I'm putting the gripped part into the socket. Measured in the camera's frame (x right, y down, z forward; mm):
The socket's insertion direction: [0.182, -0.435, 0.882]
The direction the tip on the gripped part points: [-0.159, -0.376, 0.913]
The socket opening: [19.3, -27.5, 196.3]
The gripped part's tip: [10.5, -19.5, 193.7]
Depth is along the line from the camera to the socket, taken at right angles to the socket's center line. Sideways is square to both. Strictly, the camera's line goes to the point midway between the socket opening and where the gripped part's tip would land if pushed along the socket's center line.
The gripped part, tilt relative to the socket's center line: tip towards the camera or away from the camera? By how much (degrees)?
10 degrees away
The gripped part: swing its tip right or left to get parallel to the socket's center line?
right
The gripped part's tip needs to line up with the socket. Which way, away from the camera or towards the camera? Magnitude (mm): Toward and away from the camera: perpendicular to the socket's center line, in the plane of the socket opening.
7.9 mm towards
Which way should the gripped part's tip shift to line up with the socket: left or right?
right
